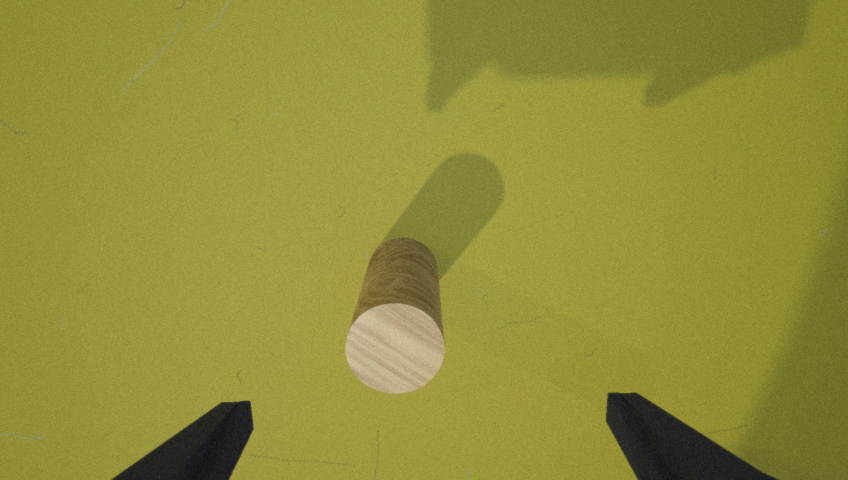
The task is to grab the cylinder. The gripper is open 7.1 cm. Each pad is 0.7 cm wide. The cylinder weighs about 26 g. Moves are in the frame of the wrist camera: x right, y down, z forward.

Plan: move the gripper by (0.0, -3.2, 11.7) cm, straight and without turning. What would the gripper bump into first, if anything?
The cylinder

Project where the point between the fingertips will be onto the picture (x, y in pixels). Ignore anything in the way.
(425, 244)

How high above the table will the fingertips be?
-0.5 cm
